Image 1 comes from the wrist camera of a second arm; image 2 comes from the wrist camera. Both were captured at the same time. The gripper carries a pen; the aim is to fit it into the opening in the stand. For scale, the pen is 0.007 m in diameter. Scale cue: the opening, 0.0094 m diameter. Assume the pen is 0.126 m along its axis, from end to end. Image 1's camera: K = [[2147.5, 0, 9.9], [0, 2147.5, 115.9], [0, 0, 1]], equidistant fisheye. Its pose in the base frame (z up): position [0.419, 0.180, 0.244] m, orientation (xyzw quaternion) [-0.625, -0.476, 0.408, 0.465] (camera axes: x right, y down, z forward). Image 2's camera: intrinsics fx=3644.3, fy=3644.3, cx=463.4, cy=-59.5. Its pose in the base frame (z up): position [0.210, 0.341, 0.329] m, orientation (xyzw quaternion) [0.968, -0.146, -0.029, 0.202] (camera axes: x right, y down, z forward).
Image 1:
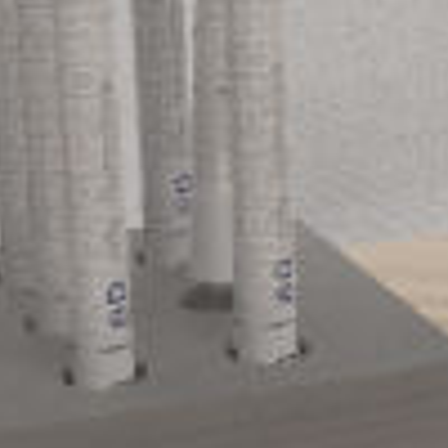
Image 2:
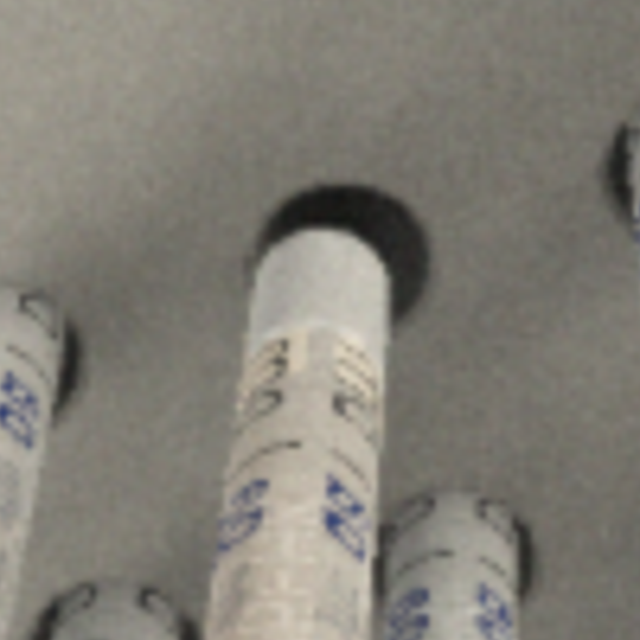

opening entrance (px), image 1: (215, 298)
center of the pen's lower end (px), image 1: (215, 282)
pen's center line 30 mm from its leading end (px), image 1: (221, 45)
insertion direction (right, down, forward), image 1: [0.07, 0.97, 0.24]
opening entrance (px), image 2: (341, 267)
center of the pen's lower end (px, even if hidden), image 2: (322, 283)
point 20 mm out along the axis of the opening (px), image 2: (330, 468)
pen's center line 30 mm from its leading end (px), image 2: (293, 565)
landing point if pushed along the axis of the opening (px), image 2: (323, 267)
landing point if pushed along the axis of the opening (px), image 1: (215, 296)

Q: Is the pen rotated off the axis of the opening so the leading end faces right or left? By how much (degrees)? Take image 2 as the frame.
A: right, 1°

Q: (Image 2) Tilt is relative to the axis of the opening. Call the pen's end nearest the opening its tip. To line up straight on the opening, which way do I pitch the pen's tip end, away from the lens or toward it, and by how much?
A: Toward the lens, 4°

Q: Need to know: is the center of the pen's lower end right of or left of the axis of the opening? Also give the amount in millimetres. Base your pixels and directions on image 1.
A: 0 mm
